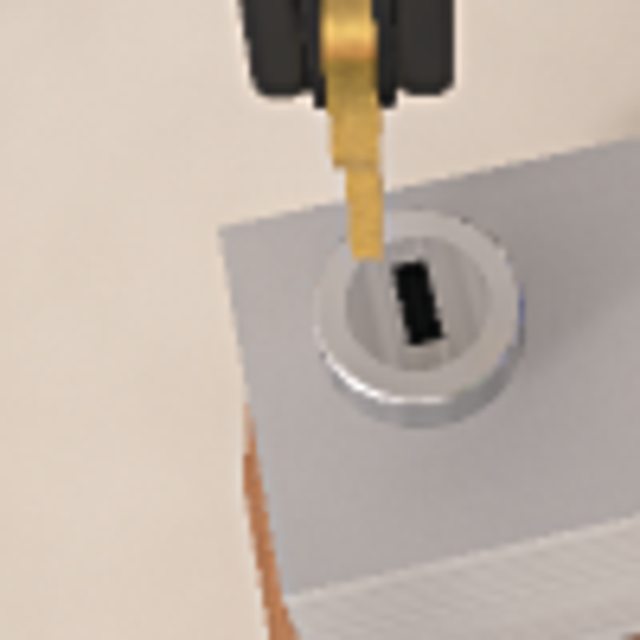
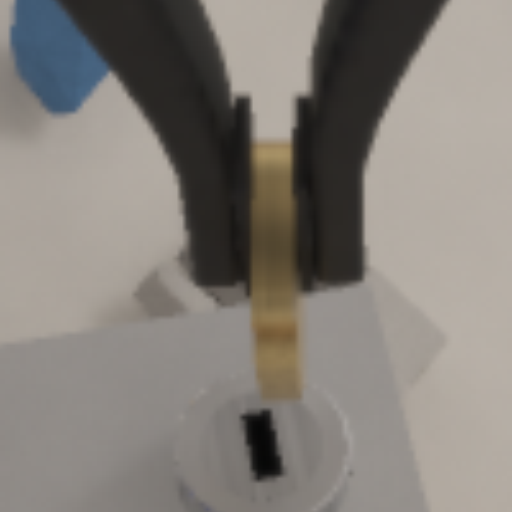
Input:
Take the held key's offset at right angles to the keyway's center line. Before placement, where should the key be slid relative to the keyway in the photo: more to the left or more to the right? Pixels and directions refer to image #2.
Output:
It should be slid more to the left.
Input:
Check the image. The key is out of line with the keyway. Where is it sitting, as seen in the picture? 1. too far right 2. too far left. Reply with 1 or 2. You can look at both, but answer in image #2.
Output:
1
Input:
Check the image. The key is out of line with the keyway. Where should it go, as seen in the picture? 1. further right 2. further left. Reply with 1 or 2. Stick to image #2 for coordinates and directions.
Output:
2
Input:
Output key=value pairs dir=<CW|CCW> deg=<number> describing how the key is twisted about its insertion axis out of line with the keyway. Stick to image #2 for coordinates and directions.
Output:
dir=CW deg=11
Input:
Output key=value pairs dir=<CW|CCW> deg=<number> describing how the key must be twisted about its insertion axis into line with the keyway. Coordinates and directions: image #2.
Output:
dir=CCW deg=11
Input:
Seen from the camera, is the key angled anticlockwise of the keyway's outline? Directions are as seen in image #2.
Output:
No
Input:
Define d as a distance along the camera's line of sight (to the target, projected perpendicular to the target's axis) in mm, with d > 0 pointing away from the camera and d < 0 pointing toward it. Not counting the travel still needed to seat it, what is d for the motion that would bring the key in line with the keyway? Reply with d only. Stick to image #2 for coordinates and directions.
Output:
-2
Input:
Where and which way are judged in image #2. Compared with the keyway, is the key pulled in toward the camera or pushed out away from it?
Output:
Pushed out
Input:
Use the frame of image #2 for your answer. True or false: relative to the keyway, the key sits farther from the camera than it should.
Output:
True
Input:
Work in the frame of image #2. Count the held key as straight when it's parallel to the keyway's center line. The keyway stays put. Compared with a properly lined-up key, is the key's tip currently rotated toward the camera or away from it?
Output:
The tip is rotated 13° away from the camera.
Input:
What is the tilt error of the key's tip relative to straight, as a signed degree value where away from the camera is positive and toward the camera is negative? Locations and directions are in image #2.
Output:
+13°
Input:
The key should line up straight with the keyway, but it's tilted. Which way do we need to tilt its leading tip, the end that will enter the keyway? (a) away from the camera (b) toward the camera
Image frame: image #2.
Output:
b
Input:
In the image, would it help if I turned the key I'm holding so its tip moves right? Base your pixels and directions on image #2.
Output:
No
